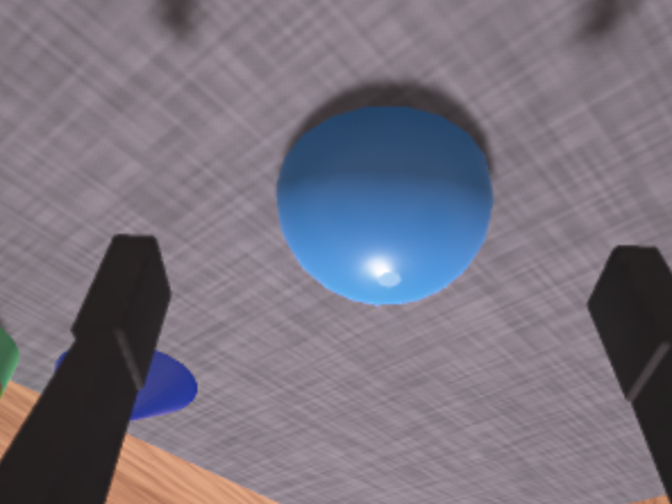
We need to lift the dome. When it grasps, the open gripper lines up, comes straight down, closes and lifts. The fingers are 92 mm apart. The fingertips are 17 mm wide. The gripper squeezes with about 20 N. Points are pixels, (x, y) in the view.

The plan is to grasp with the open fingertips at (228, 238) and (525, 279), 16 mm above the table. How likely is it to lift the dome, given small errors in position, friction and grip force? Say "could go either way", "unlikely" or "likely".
could go either way
